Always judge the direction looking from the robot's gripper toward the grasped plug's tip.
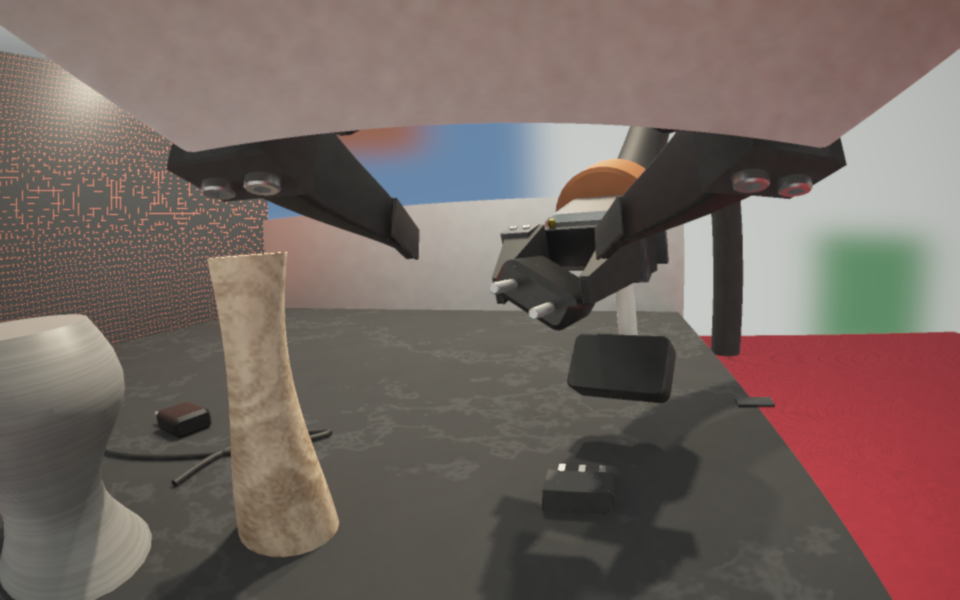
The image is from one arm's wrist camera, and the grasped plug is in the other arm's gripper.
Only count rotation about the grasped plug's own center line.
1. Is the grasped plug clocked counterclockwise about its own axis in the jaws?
Yes
